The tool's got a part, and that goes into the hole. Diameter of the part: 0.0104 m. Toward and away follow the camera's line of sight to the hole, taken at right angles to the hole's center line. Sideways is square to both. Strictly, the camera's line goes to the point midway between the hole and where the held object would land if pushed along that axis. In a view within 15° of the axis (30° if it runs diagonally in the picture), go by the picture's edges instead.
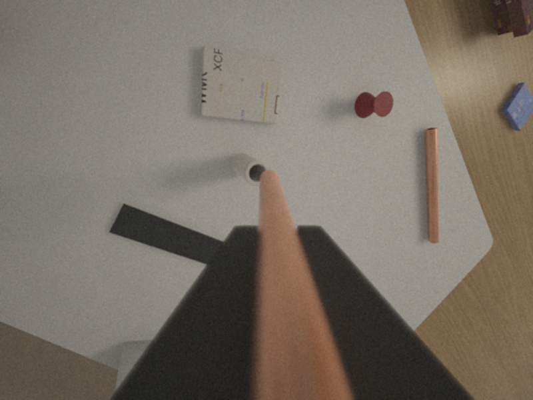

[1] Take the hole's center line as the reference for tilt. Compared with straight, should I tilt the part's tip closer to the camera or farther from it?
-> Closer to the camera.

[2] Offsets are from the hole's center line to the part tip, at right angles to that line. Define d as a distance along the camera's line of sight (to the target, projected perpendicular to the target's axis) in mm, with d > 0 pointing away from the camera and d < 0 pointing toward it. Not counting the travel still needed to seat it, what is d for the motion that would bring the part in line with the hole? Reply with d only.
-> 1

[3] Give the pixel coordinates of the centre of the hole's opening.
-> [257, 173]

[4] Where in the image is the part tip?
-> [269, 178]

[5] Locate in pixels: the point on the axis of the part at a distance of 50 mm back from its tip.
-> [272, 203]

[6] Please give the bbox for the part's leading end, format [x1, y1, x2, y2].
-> [259, 169, 278, 187]

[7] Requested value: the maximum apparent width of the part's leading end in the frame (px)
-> 18 px

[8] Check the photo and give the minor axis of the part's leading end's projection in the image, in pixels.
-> 18 px

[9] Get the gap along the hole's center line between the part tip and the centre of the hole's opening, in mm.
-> 23 mm

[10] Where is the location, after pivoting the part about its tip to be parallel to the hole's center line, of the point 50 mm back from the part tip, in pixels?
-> [314, 206]

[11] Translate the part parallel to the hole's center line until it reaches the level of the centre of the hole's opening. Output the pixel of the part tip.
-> [256, 171]

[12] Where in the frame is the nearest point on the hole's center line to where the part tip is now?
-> [270, 181]
